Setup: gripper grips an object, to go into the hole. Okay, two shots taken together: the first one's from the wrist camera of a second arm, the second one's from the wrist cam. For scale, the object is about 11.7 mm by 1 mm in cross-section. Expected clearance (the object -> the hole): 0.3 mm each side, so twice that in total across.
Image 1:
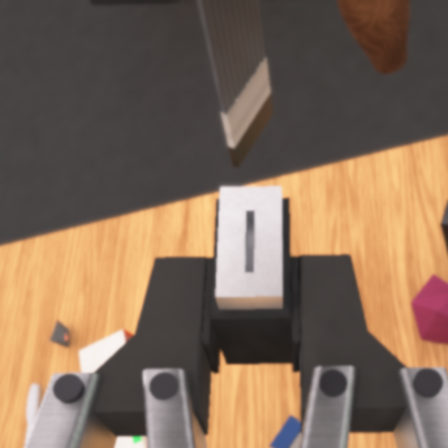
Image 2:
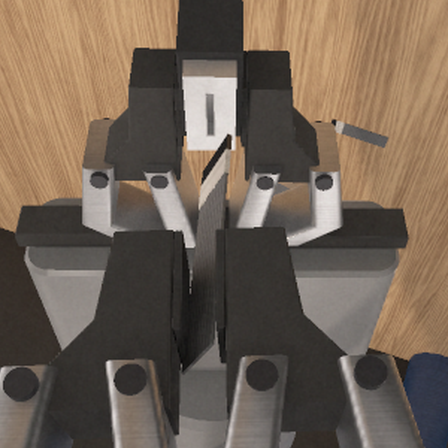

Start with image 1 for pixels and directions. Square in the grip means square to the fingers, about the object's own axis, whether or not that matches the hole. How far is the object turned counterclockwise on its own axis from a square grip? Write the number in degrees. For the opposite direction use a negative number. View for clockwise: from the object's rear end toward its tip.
-28
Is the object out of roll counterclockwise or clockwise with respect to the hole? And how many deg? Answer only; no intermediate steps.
25° clockwise
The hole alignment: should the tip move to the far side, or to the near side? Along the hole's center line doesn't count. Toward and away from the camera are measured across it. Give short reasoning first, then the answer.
Image 1: tip at [253, 139], hole at [249, 239]
Image 2: tip at [216, 154], hole at [210, 116]
Let g be the gap along the axis, d the offset away from image 1's camera, and s the offset to the right in image 1
s ≈ 2.4 mm
In image 1 it looks 14.6 mm out along the axis: 0.52 g + 0.86 d - 0.02 s = 14.6
In image 2 it looks 7.2 mm out along the axis: 0.71 g - 0.69 d - 0.1 s = 7.2
Solving: g = 17.0 mm, d = 6.7 mm
Answer: Near side
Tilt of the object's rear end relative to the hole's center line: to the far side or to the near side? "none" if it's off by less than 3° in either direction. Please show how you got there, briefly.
If it were straight, the object would be seen about 41° from end-on
It's seen about 45° from end-on
Its rear end leans 45 - 41 = 4° to the far side, so its tip points to the near side
Answer: Far side
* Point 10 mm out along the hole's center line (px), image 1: [245, 206]
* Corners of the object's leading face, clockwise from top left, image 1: [267, 111], [273, 113], [238, 168], [232, 166]
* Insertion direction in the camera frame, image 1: [0.00, 0.40, 0.92]
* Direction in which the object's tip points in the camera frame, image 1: [0.06, 0.46, 0.88]
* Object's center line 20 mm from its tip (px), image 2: [209, 234]
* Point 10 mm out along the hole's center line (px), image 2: [209, 151]
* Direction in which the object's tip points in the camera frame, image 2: [0.04, -0.82, 0.57]
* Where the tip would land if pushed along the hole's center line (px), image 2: [217, 91]
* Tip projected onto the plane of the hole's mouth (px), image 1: [259, 204]
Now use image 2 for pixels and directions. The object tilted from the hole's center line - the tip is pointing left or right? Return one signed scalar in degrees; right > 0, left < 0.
3
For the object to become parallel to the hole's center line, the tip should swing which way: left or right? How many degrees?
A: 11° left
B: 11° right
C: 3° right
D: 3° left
D
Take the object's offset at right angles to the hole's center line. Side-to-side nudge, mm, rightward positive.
-1.4 mm
